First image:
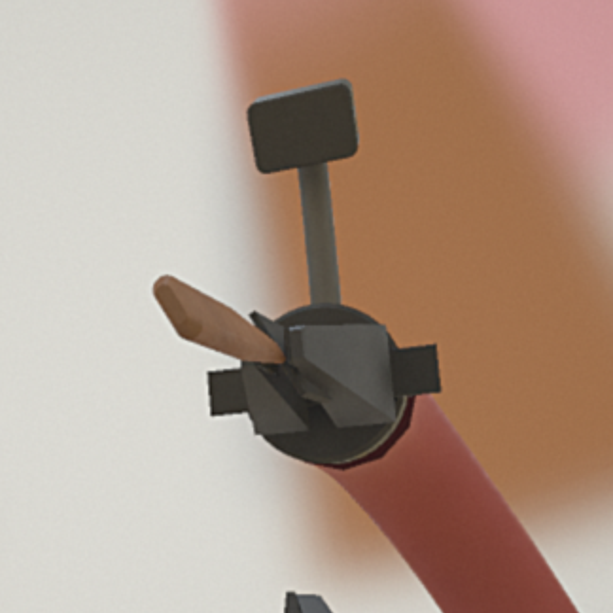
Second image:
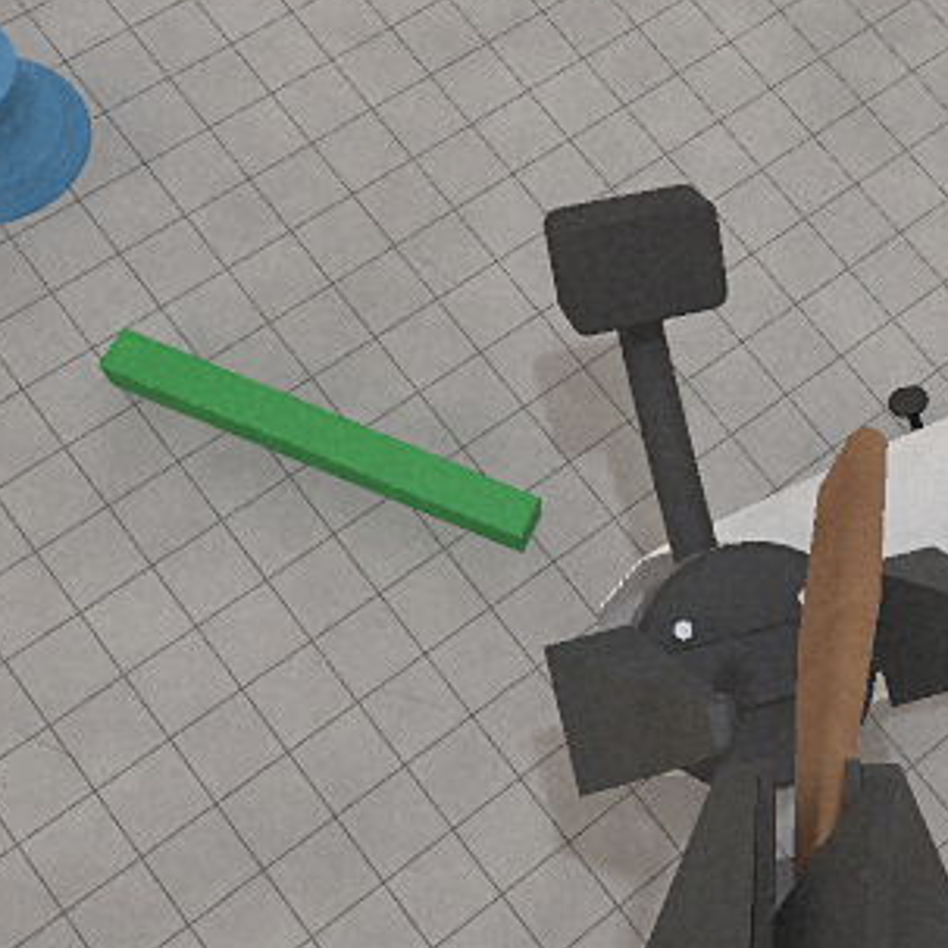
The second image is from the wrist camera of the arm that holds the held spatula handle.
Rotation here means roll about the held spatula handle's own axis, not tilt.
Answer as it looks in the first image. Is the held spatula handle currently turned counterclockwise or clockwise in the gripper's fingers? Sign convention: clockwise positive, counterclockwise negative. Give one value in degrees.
-27
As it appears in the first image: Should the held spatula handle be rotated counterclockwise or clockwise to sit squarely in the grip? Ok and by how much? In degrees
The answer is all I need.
Clockwise, 27 degrees
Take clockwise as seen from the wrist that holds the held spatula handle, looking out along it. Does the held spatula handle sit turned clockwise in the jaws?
Yes
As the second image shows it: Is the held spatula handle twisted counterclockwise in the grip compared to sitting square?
No
